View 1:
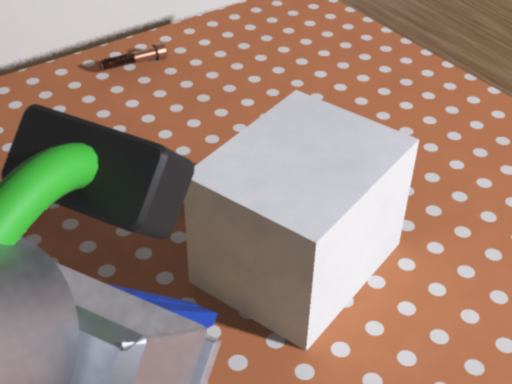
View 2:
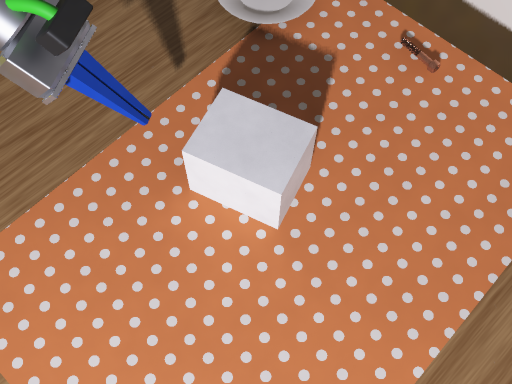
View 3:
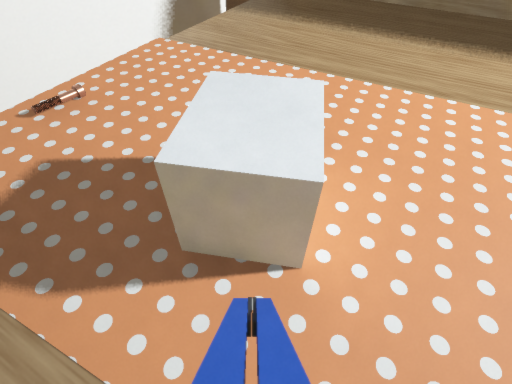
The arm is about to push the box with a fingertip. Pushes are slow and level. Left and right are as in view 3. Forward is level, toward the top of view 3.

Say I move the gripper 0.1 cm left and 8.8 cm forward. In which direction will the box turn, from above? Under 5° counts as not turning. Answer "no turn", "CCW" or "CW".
no turn

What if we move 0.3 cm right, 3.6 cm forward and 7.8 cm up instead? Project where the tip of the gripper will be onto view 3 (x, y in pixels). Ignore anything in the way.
(264, 73)

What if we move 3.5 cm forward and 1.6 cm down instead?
(252, 251)

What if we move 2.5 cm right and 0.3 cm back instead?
(315, 311)
